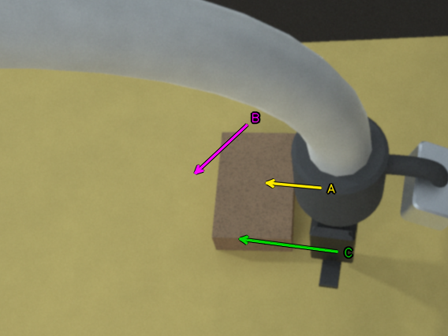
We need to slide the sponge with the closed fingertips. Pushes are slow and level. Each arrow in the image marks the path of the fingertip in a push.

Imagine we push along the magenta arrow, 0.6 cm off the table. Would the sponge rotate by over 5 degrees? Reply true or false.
true
